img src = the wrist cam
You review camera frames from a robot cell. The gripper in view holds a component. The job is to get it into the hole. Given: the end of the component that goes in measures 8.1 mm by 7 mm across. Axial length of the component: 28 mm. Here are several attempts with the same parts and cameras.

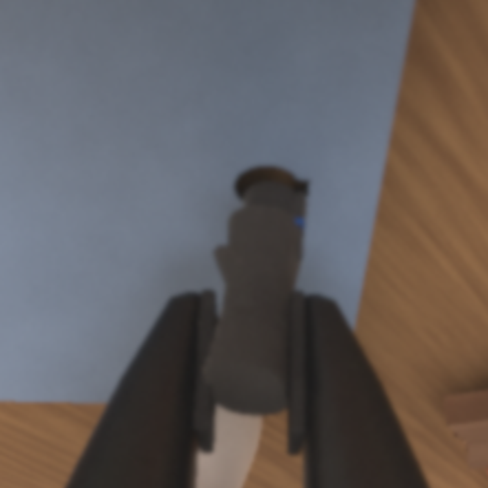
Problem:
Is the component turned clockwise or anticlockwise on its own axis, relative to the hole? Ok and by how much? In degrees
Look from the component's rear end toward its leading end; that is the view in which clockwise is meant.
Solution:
anticlockwise, 11°
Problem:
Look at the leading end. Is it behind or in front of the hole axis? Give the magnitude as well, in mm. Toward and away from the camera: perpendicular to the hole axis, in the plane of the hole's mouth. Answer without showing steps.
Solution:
behind, 1.5 mm
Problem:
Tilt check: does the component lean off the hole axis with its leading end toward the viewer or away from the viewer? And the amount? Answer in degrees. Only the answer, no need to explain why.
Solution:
0°
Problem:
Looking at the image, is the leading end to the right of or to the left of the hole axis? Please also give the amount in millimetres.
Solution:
right, 0.6 mm
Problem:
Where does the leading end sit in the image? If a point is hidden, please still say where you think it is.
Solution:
(271, 198)
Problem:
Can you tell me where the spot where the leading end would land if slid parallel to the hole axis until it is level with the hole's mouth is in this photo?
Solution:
(271, 195)

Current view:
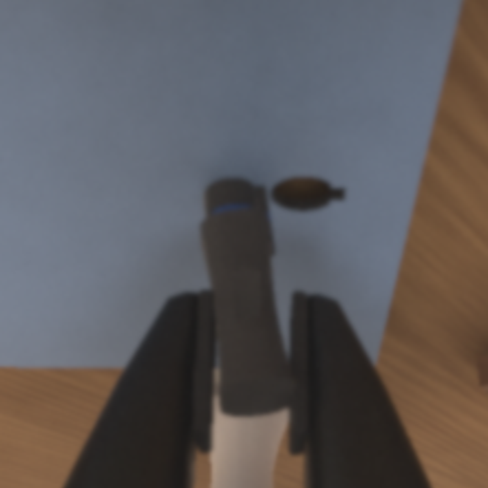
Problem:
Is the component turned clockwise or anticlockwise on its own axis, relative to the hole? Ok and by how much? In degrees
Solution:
clockwise, 2°
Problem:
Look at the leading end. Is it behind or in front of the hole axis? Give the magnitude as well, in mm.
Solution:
in front, 1.6 mm
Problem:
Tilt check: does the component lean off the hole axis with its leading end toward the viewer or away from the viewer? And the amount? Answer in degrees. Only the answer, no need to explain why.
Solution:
away, 1°
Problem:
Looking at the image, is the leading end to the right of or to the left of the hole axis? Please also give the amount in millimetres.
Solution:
left, 9.5 mm
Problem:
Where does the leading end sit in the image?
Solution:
(229, 192)
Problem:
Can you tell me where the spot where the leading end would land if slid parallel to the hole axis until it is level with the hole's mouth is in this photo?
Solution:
(229, 186)

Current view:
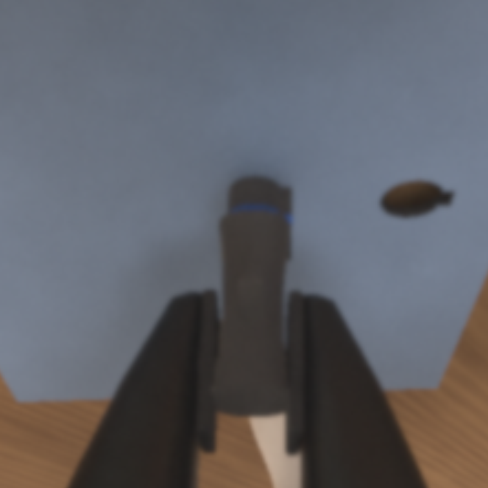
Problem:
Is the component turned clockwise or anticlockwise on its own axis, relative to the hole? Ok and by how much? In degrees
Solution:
0°
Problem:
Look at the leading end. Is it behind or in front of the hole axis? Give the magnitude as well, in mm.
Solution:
in front, 8.1 mm
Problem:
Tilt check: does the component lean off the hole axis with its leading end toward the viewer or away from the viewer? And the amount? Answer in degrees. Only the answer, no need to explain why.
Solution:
toward, 5°
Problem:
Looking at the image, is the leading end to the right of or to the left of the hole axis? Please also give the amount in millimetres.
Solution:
left, 20.2 mm
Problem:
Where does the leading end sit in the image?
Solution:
(255, 189)
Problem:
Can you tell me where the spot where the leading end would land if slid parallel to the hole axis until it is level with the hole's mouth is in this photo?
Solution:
(255, 180)

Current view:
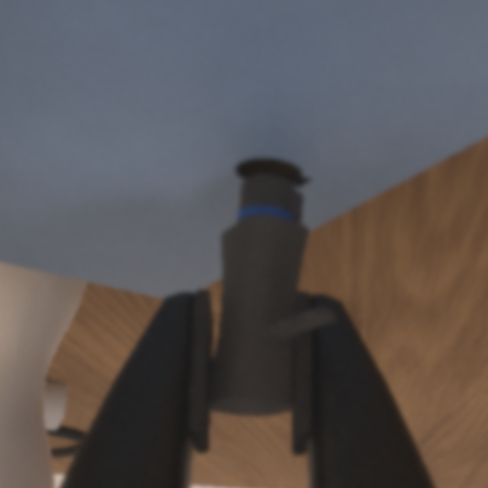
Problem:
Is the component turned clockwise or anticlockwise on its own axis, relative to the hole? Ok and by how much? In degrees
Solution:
0°
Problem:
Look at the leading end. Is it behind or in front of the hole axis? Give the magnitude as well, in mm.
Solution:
behind, 0.1 mm
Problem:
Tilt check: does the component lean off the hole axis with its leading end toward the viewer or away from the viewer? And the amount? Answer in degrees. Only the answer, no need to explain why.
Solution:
0°
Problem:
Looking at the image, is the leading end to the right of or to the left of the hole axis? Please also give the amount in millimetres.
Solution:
right, 0.1 mm
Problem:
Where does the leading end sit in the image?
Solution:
(268, 185)
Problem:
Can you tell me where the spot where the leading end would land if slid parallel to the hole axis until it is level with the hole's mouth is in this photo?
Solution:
(269, 173)

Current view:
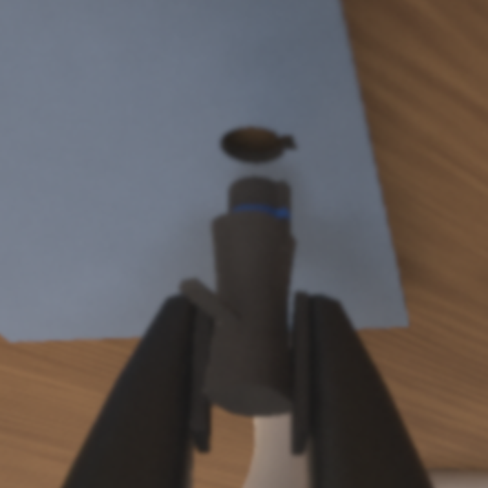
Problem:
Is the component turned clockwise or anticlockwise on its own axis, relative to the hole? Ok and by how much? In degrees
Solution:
anticlockwise, 11°
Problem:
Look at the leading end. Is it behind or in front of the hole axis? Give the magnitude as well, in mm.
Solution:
behind, 2.4 mm
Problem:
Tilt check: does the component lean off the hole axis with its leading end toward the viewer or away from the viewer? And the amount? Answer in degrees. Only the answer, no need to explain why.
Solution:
0°
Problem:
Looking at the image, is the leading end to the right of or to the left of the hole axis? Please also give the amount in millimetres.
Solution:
right, 0.6 mm
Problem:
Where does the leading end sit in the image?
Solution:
(255, 189)
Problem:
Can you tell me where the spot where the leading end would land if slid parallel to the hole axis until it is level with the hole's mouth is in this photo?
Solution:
(257, 156)

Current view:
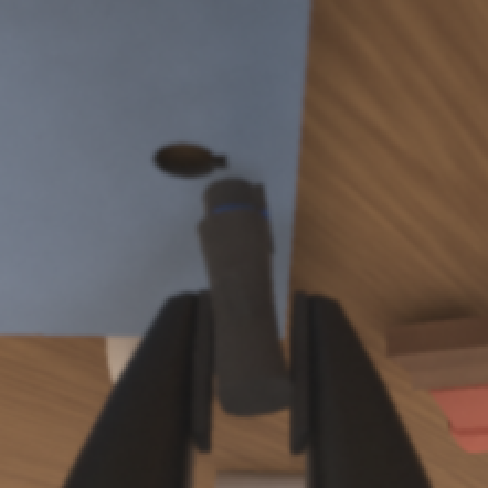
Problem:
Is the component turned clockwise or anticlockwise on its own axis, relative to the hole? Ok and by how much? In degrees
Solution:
anticlockwise, 8°
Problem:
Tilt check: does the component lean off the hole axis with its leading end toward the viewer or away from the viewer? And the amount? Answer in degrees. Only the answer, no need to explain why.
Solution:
away, 4°
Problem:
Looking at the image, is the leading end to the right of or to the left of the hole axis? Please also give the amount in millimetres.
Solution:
right, 5.7 mm
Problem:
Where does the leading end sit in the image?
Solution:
(229, 192)
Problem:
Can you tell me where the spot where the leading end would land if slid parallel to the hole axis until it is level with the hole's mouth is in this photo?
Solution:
(230, 163)

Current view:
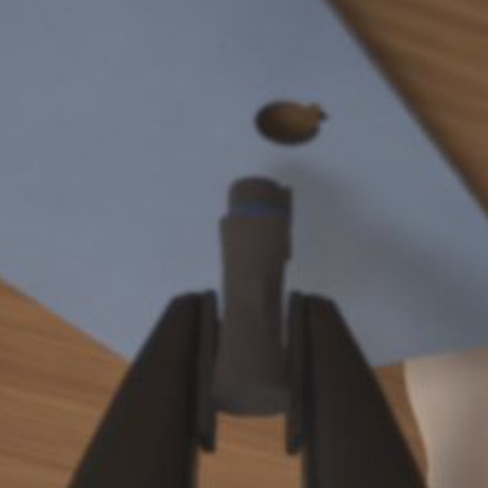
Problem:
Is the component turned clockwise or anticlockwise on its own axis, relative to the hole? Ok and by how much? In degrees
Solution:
clockwise, 36°
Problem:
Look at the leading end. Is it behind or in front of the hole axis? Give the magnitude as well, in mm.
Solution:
behind, 3.2 mm
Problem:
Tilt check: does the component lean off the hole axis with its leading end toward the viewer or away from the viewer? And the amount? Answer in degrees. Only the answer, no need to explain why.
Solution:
toward, 7°
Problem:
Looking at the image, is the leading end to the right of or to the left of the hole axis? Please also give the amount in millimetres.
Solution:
left, 2.8 mm
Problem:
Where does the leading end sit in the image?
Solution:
(255, 189)
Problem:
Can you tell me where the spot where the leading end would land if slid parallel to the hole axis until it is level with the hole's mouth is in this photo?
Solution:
(263, 137)
